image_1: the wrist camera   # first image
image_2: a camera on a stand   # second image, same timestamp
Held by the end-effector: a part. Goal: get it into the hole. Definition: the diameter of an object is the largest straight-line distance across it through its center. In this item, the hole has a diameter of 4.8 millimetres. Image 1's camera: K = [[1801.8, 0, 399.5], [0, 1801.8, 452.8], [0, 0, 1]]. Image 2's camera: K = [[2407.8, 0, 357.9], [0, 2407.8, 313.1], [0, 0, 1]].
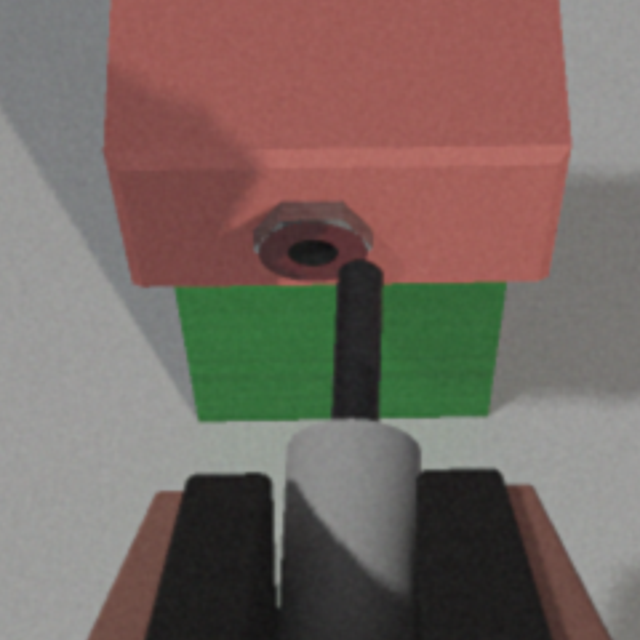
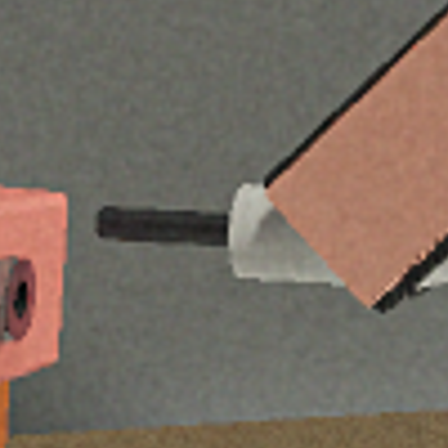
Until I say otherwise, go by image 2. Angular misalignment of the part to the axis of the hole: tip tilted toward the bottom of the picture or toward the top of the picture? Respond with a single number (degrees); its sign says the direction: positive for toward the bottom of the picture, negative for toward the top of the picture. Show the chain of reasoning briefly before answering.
Tip at (99, 222)
20 mm back along its center line: (259, 232)
If it were straight, that would be at (261, 239)
The difference has a component of 6.5 px toward the top of the picture
At about 8.54 px/mm, that's 6.5 / 8.54 = 0.8 mm
Its back end leans asin(0.8 / 20) = 2° that way, so its tip points toward the bottom of the picture
=> 2

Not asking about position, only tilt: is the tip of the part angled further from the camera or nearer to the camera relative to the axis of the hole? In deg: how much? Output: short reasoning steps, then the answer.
If it were straight, the part would be seen about 72° from end-on
It's seen about 69° from end-on
Its back end leans 72 - 69 = 3° nearer to the camera, so its tip points further from the camera
=> 3 degrees further

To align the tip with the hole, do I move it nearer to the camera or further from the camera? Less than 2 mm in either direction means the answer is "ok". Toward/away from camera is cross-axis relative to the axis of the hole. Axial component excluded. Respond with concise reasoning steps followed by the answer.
Image 2: tip at (99, 222), hole at (21, 300)
Image 1: tip at (360, 267), hole at (312, 252)
Let g be the gap along the axis, d the offset away from image 2's camera, and s the offset downward in image 2
s ≈ -10.1 mm
In image 2 it looks 8.2 mm out along the axis: 0.94 g + 0.33 d + 0.01 s = 8.2
In image 1 it looks 4.1 mm across the axis (right is positive): 1.0 d - 0.09 s = 4.1
Solving: g = 7.7 mm, d = 3.2 mm
=> Nearer
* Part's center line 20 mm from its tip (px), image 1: (353, 474)
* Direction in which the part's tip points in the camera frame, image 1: [0.02, -0.88, 0.47]
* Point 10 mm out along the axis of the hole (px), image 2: (101, 308)
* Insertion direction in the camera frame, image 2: [-0.97, -0.10, 0.20]
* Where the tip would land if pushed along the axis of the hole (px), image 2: (38, 216)
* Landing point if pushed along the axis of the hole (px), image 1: (358, 193)

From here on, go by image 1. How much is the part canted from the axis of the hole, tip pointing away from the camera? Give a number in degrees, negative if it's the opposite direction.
3

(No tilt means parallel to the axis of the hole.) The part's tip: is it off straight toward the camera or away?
Away, by 3°.
